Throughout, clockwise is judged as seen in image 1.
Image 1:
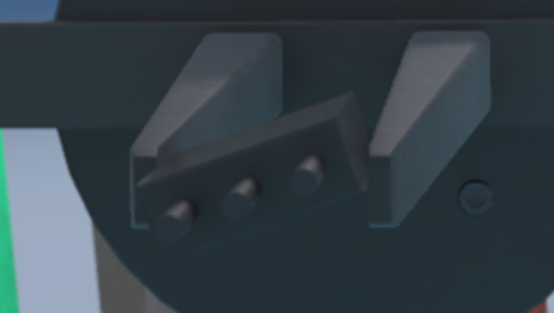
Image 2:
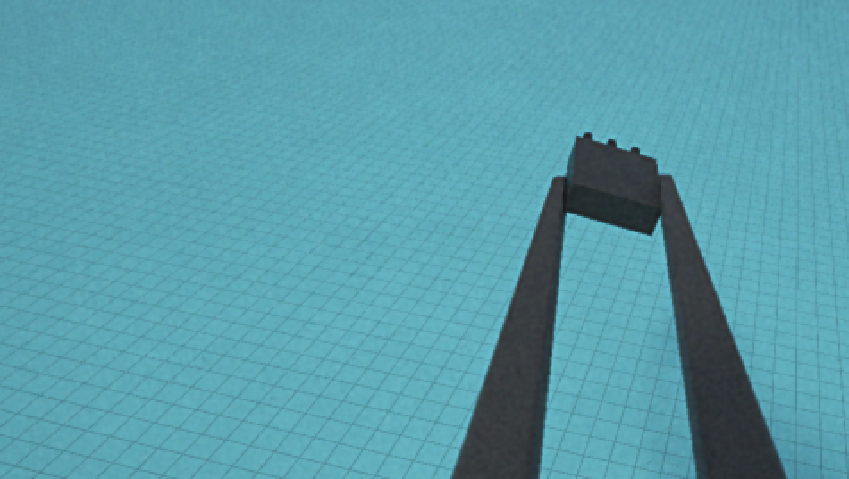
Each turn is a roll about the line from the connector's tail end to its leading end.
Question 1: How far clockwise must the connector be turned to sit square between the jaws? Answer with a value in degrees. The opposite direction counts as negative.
18.9
